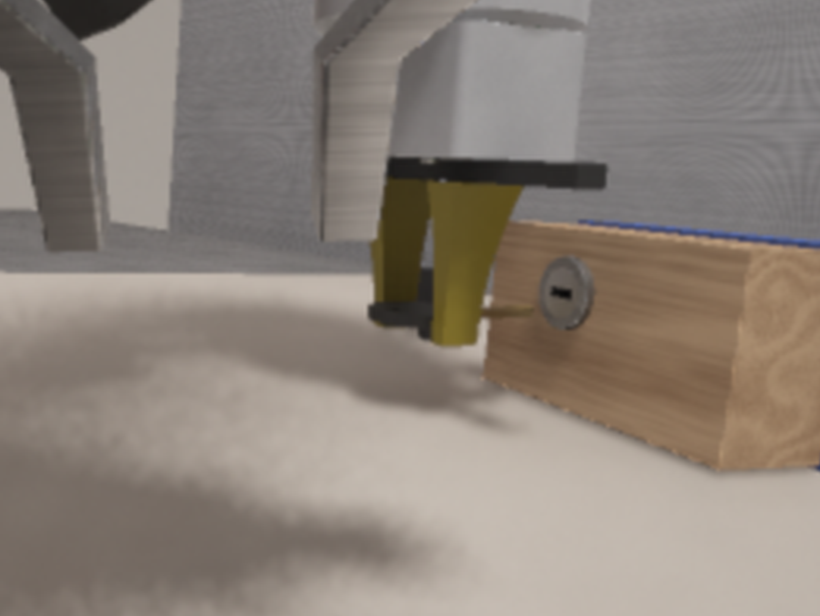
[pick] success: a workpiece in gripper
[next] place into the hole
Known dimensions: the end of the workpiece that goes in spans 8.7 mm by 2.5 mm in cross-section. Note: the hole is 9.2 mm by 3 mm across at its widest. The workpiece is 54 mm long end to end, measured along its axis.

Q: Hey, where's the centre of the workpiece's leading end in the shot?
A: x=530, y=310
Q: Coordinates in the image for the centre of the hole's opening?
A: x=561, y=292
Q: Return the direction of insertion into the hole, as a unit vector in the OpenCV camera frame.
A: [0.95, 0.02, 0.32]
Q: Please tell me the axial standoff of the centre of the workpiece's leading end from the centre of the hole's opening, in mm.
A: 2 mm
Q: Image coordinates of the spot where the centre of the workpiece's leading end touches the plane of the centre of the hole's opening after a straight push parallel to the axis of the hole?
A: x=535, y=310
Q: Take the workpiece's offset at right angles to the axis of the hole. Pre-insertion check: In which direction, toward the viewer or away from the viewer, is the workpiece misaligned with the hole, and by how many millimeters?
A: Away from the viewer, 11 mm
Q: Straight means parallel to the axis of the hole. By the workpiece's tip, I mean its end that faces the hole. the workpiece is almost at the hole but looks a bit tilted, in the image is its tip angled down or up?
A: its tip is angled up.
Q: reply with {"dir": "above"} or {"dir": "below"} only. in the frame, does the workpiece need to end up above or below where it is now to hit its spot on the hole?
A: {"dir": "above"}
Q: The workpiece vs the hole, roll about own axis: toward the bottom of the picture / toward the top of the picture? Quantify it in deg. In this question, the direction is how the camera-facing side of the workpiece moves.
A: Can't tell exactly from this view: somewhere between 18 degrees up and 19 degrees down. I'd look again from closer, or from another side.
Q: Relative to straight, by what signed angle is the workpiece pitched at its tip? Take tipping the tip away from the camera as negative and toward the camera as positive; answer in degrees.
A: -5°
